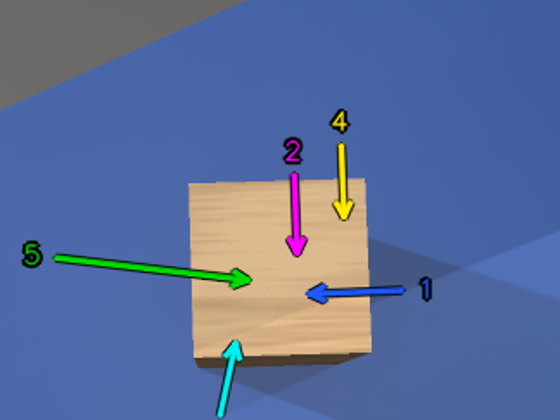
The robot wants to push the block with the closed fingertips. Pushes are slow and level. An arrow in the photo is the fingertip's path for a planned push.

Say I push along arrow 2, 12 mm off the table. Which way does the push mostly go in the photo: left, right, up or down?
down

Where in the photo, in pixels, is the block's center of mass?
[272, 284]

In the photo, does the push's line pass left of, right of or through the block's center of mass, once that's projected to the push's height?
Right of it

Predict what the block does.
It slides, and turns clockwise by about 10° (seen from above).
